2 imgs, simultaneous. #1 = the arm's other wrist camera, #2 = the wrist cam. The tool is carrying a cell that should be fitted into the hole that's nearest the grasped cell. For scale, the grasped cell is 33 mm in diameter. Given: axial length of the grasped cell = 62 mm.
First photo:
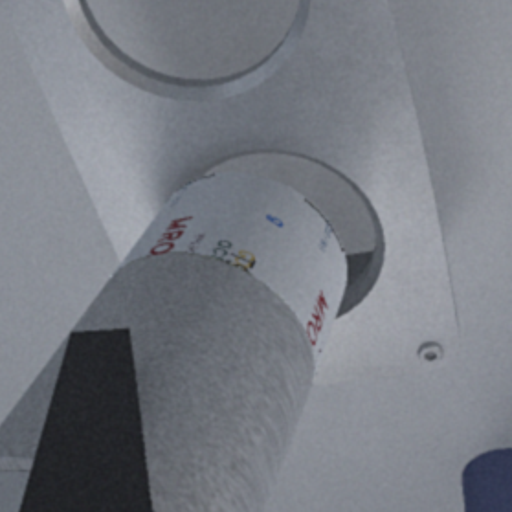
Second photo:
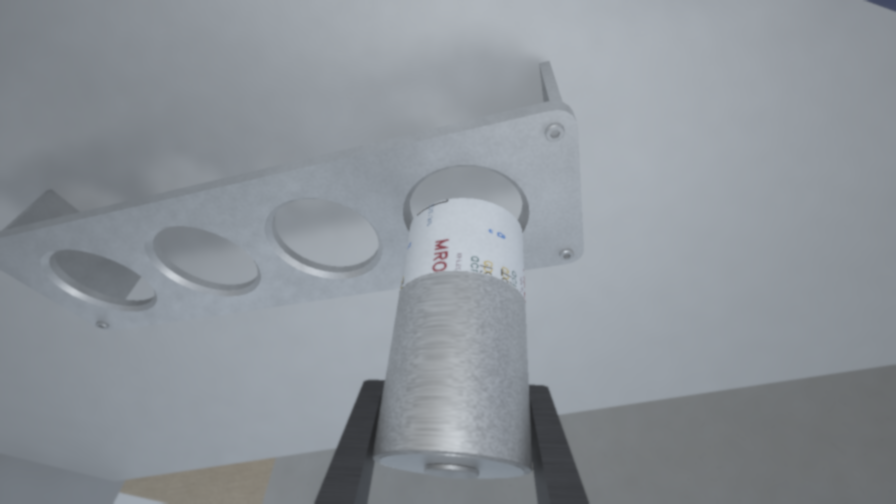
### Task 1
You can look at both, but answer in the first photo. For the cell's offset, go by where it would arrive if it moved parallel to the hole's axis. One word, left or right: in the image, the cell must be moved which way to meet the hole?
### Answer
right
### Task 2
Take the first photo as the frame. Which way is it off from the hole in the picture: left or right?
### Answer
Left
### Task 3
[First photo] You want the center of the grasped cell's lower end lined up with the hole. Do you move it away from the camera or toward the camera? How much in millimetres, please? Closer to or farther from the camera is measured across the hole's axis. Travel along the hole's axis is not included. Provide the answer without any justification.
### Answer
Toward, 0.9 mm
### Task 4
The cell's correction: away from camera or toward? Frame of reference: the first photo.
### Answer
Toward the camera.
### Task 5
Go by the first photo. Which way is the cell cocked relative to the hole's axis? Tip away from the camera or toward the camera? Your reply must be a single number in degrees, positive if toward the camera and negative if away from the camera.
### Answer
-1
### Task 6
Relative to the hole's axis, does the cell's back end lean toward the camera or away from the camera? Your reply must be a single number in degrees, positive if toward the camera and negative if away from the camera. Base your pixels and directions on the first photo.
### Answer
+1
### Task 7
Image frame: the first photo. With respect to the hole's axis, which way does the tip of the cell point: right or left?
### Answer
Right
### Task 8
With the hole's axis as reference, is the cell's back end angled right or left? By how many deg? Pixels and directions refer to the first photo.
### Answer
Left, 7°
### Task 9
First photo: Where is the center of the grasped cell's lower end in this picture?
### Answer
[248, 260]
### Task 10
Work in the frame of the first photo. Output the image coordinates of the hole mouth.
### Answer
[274, 246]
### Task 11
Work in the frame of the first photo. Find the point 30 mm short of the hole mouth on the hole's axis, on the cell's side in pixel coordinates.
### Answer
[242, 374]
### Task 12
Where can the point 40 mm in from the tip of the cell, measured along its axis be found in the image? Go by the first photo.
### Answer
[155, 433]
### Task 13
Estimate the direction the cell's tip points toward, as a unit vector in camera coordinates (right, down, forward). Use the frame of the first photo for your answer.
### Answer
[0.42, -0.48, 0.77]
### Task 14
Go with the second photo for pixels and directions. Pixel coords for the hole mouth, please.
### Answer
[465, 217]
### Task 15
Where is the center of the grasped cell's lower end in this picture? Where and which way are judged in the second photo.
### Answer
[465, 235]
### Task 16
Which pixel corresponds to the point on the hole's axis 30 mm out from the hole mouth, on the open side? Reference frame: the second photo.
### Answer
[464, 300]
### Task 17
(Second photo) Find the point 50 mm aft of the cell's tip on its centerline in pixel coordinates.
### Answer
[454, 412]
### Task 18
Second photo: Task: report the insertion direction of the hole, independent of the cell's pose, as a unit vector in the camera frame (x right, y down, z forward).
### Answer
[0.04, -0.74, 0.67]
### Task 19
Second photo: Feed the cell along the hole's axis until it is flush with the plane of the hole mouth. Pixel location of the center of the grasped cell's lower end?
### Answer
[465, 226]
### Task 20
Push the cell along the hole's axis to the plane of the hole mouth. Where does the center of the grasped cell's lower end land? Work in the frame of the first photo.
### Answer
[252, 245]
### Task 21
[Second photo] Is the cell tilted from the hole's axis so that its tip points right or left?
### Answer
Right
